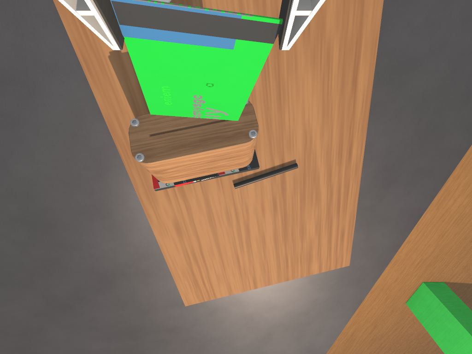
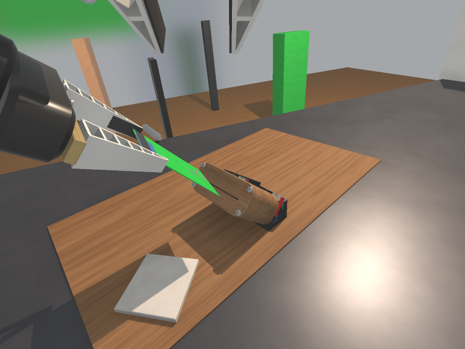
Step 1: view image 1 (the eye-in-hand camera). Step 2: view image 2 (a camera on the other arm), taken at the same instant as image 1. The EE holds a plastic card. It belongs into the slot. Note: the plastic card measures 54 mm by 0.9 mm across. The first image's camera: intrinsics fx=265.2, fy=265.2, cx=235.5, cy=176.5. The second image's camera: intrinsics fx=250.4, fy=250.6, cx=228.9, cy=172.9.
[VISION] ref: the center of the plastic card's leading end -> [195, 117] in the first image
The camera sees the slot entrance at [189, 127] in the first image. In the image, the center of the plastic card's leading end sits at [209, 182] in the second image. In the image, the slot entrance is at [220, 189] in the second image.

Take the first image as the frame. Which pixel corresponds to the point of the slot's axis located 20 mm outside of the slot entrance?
[184, 112]
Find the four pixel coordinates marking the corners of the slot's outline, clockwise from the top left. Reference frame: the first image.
[151, 133], [227, 118], [228, 120], [151, 135]
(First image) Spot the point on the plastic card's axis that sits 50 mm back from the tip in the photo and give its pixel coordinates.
[197, 72]
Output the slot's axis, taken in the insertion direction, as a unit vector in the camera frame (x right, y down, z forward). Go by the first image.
[-0.01, 0.26, 0.97]
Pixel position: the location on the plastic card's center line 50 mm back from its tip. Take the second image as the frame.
[171, 160]
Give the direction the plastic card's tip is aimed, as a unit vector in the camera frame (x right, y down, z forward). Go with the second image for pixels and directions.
[0.63, 0.44, 0.64]
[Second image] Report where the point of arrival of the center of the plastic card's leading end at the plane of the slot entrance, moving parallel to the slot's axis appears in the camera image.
[217, 186]
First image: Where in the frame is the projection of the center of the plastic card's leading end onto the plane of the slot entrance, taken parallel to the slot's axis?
[198, 127]
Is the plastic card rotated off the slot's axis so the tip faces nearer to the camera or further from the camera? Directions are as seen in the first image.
further
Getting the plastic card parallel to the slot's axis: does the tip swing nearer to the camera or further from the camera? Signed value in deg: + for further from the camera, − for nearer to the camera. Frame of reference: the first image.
-7
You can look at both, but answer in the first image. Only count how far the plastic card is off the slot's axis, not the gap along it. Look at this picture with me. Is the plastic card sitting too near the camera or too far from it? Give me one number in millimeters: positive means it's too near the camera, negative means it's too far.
+2 mm
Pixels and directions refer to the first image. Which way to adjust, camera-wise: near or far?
Far.
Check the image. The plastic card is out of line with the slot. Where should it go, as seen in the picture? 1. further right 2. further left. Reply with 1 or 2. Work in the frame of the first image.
2
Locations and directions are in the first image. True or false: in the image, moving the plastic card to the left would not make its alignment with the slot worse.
True
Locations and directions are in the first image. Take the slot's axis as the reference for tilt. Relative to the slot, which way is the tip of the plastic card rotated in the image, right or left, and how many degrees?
Left, 7 degrees
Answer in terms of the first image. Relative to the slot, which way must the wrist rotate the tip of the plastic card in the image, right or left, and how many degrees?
Right, 7 degrees
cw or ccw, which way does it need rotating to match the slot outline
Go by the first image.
ccw
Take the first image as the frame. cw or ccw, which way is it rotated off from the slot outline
cw
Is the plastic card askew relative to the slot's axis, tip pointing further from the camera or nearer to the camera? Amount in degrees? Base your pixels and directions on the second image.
nearer, 7°
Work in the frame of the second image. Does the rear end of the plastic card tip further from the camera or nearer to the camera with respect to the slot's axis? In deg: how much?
further, 7°
